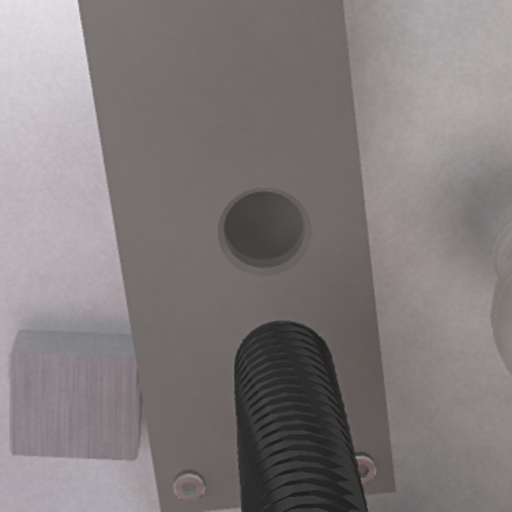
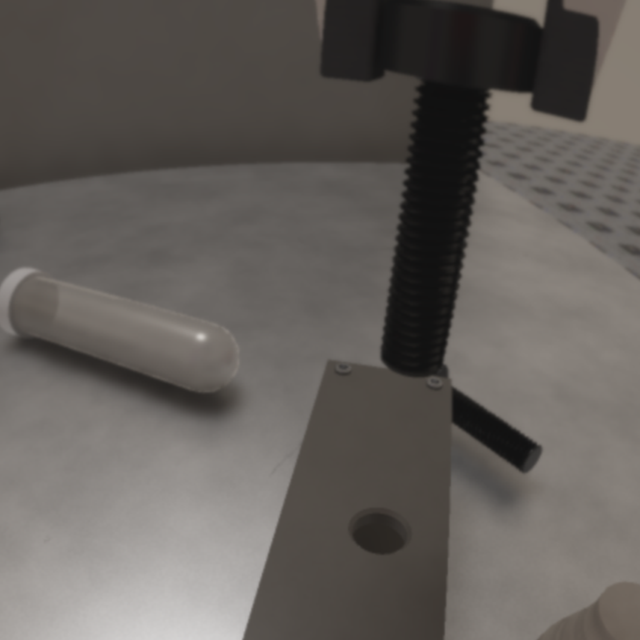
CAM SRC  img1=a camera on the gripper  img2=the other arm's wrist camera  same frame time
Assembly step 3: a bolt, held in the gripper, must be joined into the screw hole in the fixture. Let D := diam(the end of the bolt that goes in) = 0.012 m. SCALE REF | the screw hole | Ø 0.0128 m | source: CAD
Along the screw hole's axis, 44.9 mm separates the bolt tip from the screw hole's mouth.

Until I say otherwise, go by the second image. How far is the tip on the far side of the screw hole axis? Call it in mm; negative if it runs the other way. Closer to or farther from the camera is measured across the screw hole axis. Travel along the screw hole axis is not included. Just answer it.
0
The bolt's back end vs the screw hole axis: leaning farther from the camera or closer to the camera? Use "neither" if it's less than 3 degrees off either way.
neither
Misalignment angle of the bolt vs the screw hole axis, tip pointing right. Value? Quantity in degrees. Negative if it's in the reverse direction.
0
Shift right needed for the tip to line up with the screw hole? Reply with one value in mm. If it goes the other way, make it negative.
0
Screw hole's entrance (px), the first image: (264, 232)
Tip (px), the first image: (282, 363)
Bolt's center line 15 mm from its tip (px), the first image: (292, 428)
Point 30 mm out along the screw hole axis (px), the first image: (275, 312)
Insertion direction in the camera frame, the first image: [0.04, -0.24, 0.97]
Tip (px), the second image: (411, 361)
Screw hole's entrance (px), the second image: (380, 530)
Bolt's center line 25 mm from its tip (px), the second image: (432, 232)
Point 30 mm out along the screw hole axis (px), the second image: (399, 425)
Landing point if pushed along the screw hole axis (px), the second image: (380, 530)
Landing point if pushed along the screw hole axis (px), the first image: (265, 231)
